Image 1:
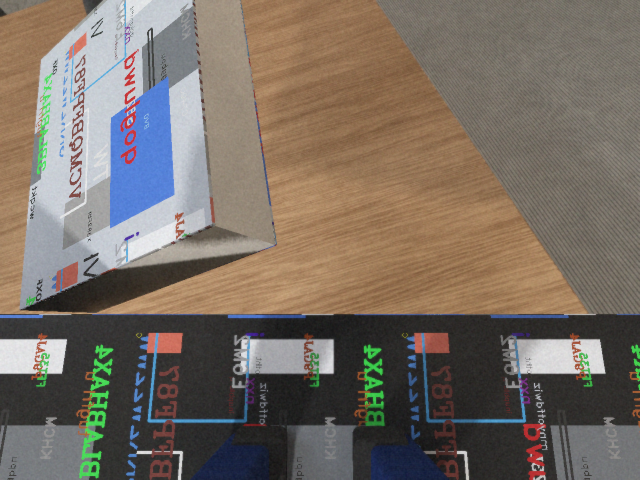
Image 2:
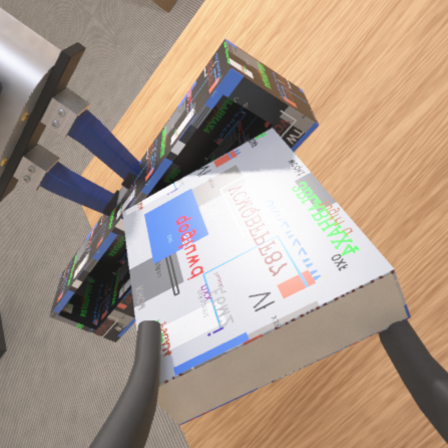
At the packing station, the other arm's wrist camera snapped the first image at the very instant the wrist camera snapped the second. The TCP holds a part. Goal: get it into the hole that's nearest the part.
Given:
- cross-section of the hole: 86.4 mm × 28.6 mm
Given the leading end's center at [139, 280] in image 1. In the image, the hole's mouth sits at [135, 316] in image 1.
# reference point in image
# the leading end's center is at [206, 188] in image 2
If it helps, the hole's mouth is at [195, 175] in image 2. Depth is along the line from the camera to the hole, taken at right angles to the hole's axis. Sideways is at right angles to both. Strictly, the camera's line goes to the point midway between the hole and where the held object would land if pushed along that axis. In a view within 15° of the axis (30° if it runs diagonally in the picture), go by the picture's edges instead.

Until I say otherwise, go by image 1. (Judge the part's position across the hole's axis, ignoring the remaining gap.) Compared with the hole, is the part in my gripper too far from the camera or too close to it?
It's too far from the camera.
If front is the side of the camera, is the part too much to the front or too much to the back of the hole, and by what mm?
Too much to the back, 4.9 mm.
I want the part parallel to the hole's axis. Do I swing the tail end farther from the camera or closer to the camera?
Closer
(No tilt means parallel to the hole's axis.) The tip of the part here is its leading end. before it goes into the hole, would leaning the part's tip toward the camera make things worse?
yes
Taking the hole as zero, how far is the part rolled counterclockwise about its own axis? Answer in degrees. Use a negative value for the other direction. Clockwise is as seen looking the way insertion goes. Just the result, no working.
-30
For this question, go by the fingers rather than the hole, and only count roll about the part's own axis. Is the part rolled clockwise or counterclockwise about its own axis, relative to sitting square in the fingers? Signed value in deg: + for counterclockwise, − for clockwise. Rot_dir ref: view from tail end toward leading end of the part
27
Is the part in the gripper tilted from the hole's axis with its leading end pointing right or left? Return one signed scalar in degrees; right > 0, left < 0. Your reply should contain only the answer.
6
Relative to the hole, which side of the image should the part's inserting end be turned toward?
Left
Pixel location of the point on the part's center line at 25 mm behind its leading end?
[138, 202]
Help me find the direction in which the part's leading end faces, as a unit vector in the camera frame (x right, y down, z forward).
[0.17, 0.93, -0.32]
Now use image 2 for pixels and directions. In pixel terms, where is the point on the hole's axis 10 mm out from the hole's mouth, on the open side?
[196, 187]
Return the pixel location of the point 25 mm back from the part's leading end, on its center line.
[218, 217]
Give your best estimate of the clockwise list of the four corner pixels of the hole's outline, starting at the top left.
[223, 94], [273, 125], [174, 240], [129, 218]
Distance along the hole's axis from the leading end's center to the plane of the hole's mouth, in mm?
10.3 mm
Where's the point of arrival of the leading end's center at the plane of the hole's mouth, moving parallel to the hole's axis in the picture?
[205, 176]
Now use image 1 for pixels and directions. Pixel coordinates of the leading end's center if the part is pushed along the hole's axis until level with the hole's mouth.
[135, 316]
